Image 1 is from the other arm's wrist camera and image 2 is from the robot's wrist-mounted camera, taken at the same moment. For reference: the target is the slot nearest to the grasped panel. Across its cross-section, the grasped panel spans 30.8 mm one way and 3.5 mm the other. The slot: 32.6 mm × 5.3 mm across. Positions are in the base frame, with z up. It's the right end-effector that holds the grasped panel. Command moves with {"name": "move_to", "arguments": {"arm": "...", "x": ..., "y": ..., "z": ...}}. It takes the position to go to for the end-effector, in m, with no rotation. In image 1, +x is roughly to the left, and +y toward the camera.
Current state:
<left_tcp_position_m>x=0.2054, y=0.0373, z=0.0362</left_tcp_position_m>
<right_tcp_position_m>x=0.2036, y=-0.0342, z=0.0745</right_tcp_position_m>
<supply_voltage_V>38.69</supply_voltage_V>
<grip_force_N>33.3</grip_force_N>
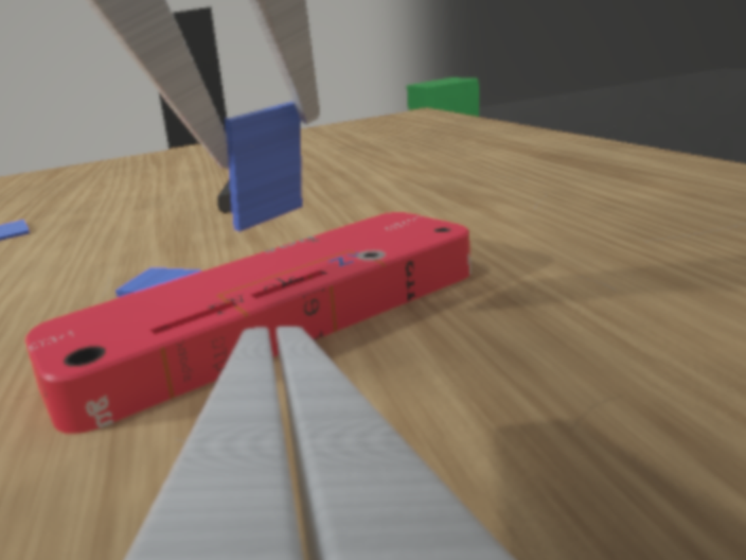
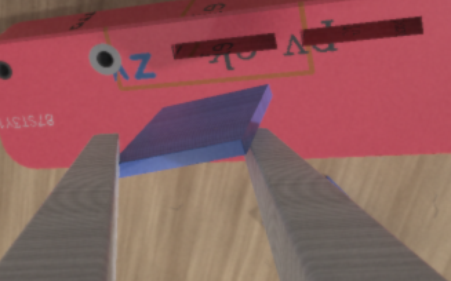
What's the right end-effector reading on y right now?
-0.0342

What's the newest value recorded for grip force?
33.3 N
